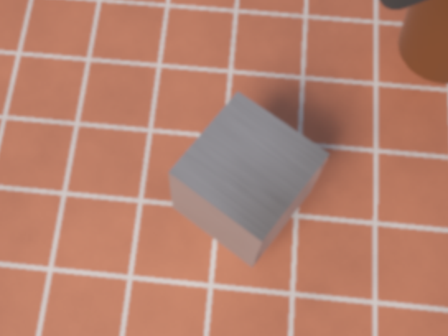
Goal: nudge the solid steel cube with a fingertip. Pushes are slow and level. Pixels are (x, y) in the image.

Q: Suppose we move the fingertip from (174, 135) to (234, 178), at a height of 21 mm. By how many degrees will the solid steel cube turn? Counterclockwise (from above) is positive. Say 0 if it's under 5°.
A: 0
